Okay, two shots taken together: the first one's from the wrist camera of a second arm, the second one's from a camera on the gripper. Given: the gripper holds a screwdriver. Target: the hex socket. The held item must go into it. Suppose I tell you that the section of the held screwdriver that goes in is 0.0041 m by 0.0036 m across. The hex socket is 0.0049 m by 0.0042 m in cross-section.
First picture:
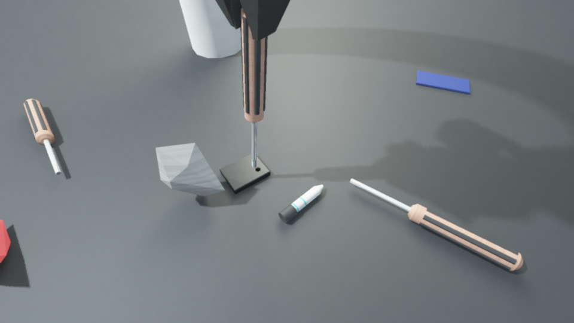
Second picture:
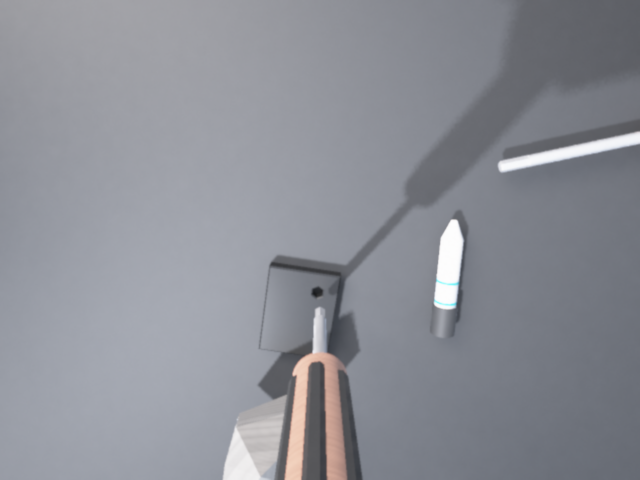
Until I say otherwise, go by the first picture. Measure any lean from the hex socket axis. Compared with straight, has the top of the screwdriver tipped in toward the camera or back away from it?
It has tipped 2 degrees back away from the camera.
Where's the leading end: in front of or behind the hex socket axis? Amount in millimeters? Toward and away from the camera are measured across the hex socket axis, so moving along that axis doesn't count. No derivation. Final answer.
In front, 3.4 mm
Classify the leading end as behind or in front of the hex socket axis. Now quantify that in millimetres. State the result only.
In front, 3.4 mm
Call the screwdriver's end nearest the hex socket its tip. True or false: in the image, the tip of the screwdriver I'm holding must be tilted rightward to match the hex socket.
True
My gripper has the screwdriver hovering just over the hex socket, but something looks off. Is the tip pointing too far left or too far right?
Too far left.
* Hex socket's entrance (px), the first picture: (258, 169)
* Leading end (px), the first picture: (254, 166)
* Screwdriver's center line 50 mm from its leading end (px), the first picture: (254, 122)
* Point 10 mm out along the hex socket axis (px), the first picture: (257, 162)
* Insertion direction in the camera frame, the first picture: [0.00, 0.64, 0.76]
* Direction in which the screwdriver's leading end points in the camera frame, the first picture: [-0.09, 0.68, 0.73]
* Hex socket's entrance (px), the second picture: (317, 292)
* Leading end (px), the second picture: (320, 311)
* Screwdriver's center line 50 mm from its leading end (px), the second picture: (320, 368)
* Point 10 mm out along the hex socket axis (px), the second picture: (316, 302)
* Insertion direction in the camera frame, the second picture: [0.03, -0.24, 0.97]
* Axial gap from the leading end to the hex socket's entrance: 9.1 mm
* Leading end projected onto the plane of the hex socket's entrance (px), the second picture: (320, 302)
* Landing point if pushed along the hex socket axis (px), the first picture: (255, 172)
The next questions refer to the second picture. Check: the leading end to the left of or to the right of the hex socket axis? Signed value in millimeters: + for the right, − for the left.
1.6
